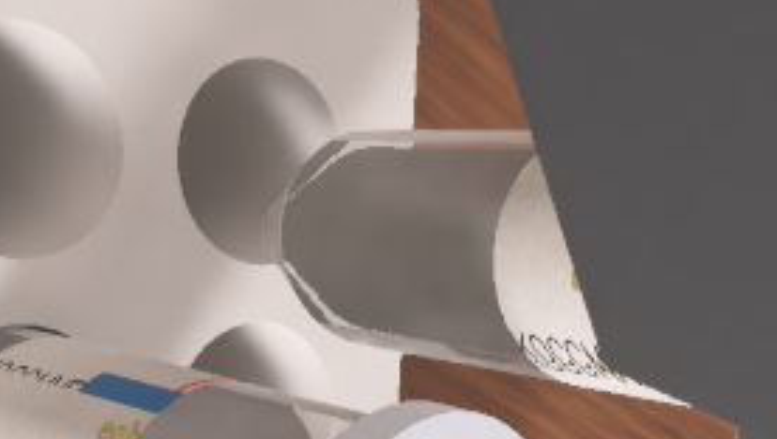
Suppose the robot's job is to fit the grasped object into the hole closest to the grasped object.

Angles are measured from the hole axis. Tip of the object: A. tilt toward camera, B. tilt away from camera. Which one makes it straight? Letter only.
A
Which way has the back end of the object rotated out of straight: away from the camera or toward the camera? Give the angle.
Toward the camera, 10°
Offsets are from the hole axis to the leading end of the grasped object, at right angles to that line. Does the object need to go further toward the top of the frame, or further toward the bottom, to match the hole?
Further toward the top
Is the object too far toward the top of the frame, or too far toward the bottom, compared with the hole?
Too far toward the bottom
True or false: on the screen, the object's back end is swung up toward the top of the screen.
True
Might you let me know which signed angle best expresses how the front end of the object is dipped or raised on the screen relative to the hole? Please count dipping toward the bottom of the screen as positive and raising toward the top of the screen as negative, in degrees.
+2°
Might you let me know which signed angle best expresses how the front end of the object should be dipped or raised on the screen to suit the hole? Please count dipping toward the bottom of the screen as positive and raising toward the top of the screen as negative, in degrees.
-2°
